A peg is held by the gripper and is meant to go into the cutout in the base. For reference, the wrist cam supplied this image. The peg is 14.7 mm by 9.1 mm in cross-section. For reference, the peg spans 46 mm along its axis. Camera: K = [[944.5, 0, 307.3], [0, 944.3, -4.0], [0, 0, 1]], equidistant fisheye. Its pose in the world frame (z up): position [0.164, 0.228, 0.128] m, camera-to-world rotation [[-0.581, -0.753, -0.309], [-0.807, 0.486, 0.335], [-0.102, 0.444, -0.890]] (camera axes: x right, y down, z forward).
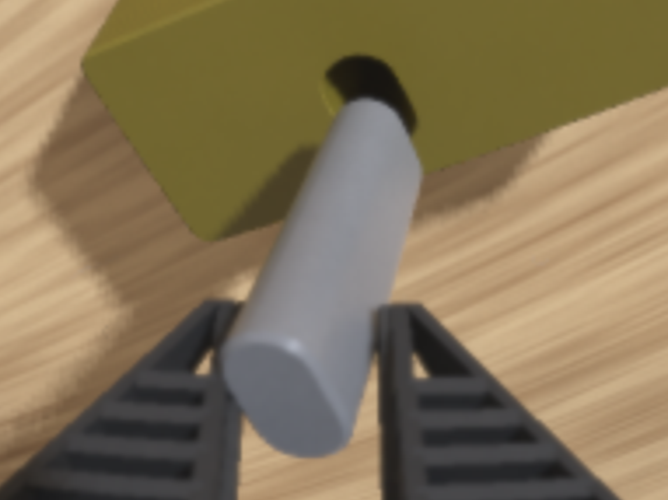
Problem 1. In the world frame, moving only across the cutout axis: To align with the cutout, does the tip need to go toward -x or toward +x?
+x

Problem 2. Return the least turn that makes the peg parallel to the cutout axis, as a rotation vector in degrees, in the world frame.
[2, -10, 0]
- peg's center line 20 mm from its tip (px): (346, 236)

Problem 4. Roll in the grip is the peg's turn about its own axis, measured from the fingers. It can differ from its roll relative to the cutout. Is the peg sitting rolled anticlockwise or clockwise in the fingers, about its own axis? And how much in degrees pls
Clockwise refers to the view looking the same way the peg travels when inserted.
26° anticlockwise

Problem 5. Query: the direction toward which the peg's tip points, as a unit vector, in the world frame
[-0.18, -0.03, -0.98]
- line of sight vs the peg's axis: 29°
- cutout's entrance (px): (369, 105)

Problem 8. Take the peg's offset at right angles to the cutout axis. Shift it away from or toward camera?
Toward
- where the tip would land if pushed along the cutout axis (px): (379, 115)
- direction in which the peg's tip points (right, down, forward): [0.23, -0.31, 0.92]

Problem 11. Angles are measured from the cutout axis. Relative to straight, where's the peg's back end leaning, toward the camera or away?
It's leaning toward the camera.

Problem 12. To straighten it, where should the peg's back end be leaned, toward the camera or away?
It should be leaned away from the camera.
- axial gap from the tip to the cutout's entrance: 7.8 mm

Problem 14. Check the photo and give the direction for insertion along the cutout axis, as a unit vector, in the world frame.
[0.00, 0.00, -1.00]
